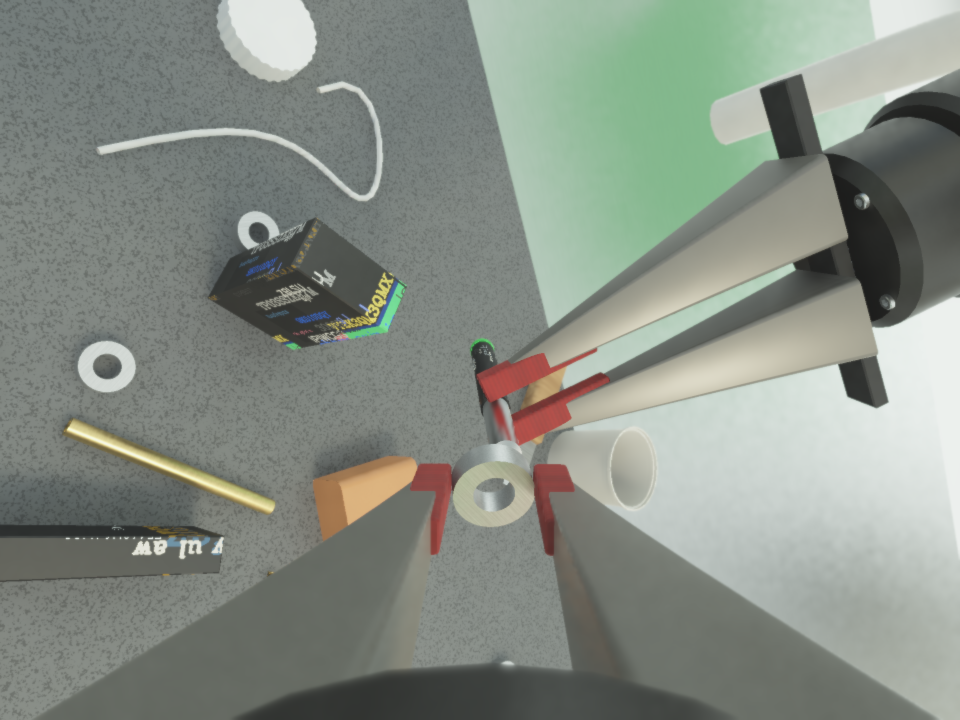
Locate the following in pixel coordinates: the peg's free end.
[506, 454]

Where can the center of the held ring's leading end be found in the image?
[490, 476]

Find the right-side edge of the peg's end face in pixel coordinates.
[521, 451]

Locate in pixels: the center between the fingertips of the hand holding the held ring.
[492, 478]

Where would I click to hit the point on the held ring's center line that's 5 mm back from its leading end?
[493, 488]

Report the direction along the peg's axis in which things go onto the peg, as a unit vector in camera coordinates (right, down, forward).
[-0.06, -0.30, 0.95]

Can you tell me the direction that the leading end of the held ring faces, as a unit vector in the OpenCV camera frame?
[-0.10, -0.46, 0.88]

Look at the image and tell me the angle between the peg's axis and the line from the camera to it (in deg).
26°

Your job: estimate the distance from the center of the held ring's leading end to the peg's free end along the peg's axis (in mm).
11.2 mm

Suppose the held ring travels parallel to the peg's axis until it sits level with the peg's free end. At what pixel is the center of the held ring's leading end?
[487, 458]

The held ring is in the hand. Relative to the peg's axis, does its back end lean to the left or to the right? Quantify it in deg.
0°

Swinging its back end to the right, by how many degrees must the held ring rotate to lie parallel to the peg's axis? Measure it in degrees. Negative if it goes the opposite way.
0

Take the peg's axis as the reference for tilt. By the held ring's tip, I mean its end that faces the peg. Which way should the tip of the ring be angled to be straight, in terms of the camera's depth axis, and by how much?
Away from the camera, 11°

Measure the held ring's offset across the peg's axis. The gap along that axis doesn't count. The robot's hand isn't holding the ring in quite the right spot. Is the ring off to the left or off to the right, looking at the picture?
It's off to the left.

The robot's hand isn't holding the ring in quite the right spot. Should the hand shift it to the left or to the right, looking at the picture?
It should shift it to the right.

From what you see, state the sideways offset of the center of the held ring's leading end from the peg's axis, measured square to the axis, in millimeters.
5.3 mm
